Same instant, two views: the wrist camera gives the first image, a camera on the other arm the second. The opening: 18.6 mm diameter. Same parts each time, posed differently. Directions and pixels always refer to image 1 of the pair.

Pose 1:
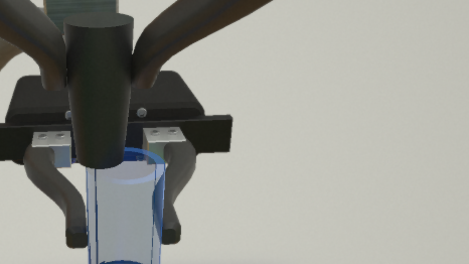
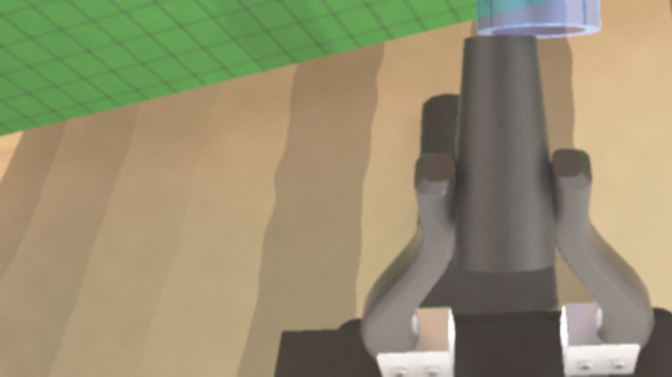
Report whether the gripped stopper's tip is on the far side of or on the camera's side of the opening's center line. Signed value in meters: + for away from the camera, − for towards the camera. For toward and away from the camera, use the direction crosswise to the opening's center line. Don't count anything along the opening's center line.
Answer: 0.0014

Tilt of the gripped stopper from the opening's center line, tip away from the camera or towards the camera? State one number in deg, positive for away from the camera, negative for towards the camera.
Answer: 0

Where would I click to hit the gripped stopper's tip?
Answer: (100, 158)

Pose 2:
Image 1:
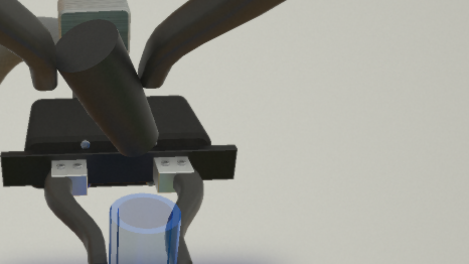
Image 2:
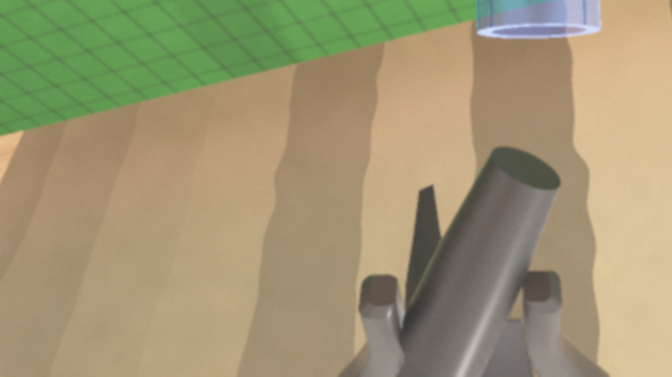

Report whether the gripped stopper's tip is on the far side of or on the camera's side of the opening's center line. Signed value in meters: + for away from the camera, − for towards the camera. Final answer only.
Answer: 0.0032

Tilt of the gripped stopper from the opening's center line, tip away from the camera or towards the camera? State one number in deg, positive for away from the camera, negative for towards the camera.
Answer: 26

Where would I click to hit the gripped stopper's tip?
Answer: (137, 138)

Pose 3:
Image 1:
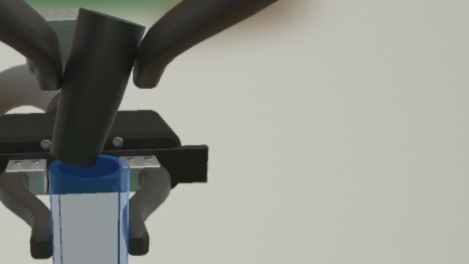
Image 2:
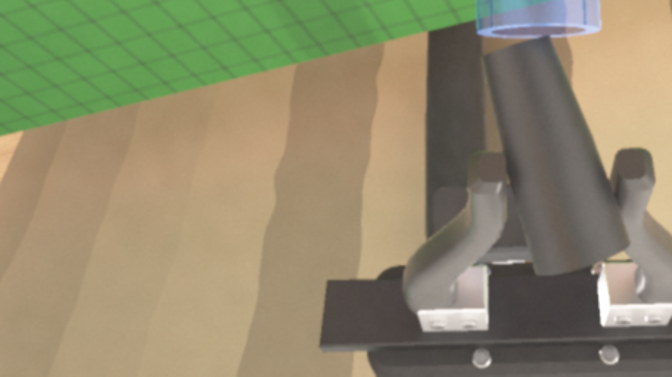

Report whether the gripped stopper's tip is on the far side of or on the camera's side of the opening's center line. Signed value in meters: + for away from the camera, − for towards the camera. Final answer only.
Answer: -0.0005

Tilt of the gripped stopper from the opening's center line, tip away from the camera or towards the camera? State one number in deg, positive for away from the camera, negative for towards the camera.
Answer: -1

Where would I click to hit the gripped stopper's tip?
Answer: (73, 157)

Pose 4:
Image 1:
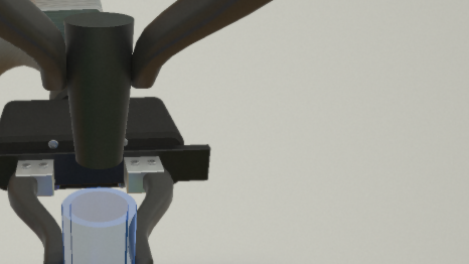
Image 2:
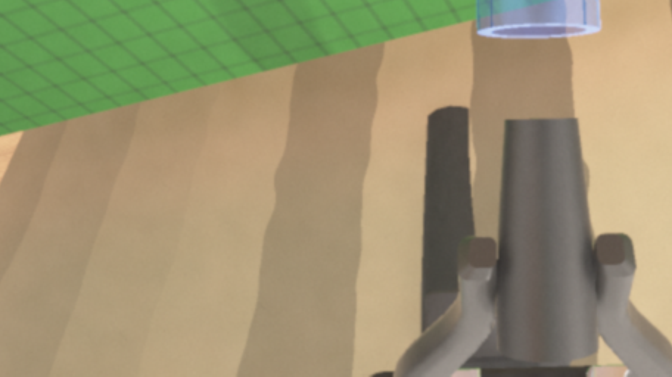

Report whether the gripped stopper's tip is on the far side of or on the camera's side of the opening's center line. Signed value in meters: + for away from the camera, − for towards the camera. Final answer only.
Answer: 0.0000

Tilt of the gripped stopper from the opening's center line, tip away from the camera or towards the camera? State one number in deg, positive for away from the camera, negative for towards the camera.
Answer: 0

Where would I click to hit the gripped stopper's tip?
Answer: (99, 158)
